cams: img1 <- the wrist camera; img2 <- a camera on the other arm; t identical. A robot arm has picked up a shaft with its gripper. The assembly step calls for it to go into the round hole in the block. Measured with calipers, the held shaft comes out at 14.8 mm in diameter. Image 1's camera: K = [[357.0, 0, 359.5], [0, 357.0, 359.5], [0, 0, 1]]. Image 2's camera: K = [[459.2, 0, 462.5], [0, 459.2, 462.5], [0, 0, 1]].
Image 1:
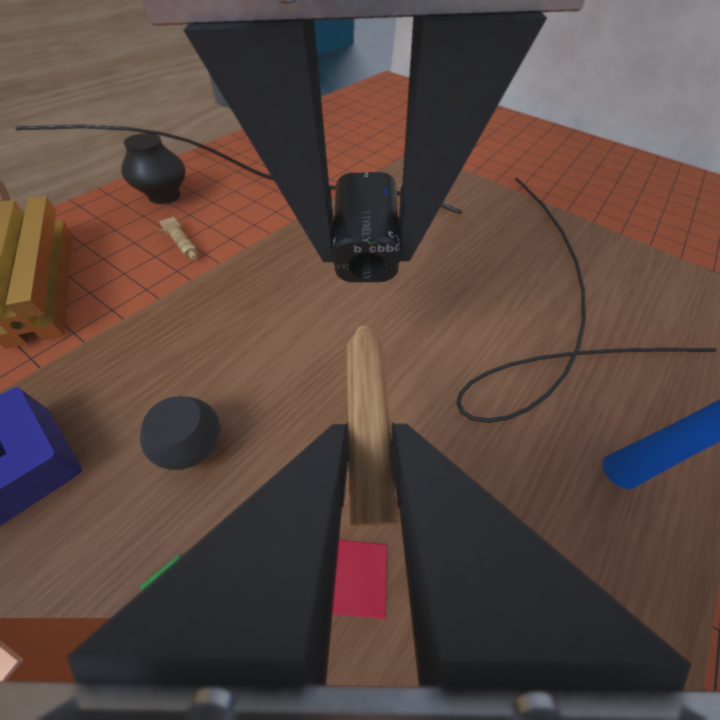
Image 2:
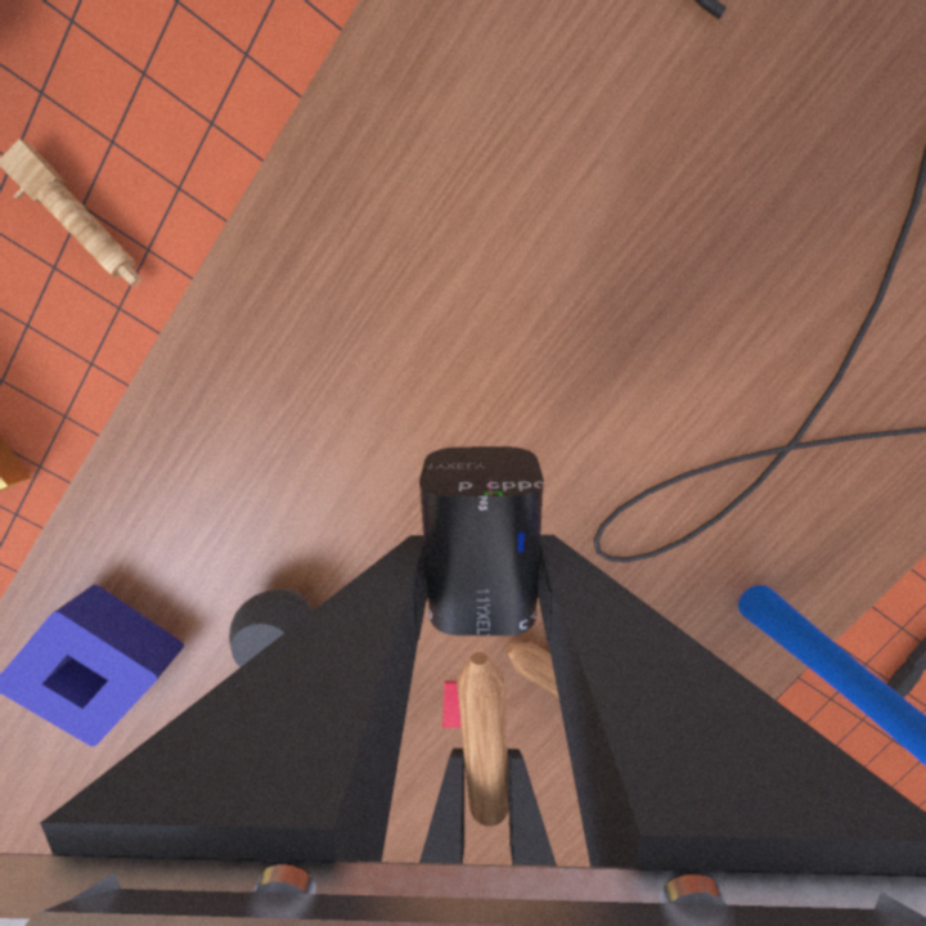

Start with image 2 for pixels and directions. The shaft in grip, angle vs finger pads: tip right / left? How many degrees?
Left, 2°
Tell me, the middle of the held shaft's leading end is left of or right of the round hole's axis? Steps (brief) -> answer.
Tip at (479,658), round hole at (483,597)
Gap along the axis ≈ 27.9 mm
Pushed straight in, it lands at (477,585)
Its miss has a component of 5.6 px left
Scale that way ≈ 3.62 px/mm
Offset = 5.6 / 3.62 = 1.5 mm
Answer: Left
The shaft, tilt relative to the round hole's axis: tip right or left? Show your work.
Tip at (479,658)
50 mm back along its center line: (486,765)
If it were straight, that would be at (480,762)
The difference has a component of 5.8 px right
At about 2.86 px/mm, that's 5.8 / 2.86 = 2.0 mm
Its tail end leans asin(2.0 / 50) = 2° that way, so its tip points left
Answer: Left
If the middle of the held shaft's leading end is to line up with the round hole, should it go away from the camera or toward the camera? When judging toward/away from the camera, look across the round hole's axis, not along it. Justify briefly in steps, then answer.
Image 2: tip at (479,658), round hole at (483,597)
Image 1: tip at (364,329), round hole at (367,266)
Let g be the gap along the axis, d the offset away from image 2's camera, and s the offset to the right in image 2
s ≈ -1.5 mm
In image 2 it looks 17.8 mm out along the axis: 0.76 g - 0.65 d - 0.01 s = 17.8
In image 1 it looks 24.4 mm out along the axis: 0.75 g + 0.66 d = 24.4
Solving: g = 27.9 mm, d = 5.3 mm
Answer: Toward
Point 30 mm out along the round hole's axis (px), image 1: (367,326)
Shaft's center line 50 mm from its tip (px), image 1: (370,454)
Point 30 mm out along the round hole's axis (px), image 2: (484,677)
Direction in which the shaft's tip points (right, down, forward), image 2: [-0.07, -0.92, -0.39]
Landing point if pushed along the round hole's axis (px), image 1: (363,274)
